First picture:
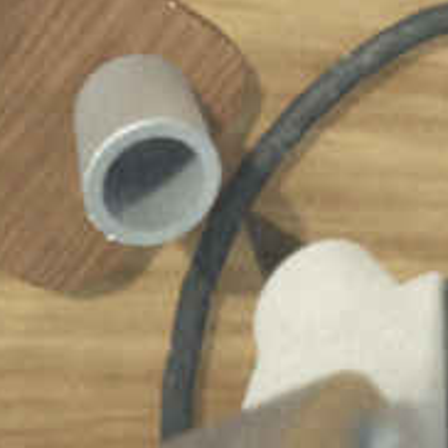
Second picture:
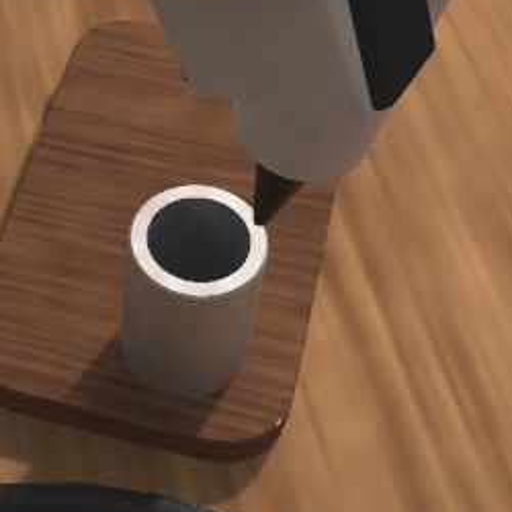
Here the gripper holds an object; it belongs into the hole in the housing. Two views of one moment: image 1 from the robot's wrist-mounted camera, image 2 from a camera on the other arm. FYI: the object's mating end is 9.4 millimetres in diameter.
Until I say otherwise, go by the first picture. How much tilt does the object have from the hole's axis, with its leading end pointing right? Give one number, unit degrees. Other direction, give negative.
-8.7

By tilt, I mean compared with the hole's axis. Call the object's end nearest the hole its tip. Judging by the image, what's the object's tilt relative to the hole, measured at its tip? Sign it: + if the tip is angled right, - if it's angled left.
-8.7°
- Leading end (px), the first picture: (246, 214)
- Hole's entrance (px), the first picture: (154, 184)
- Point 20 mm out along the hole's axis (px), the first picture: (173, 258)
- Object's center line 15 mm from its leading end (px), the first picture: (291, 271)
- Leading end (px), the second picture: (260, 220)
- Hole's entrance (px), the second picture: (198, 238)
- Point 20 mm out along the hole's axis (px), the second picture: (211, 146)
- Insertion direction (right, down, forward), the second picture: [0.00, 0.57, 0.82]
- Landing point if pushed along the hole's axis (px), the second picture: (245, 290)
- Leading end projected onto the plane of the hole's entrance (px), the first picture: (224, 161)

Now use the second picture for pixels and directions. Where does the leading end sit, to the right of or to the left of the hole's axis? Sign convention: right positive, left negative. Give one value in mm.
7
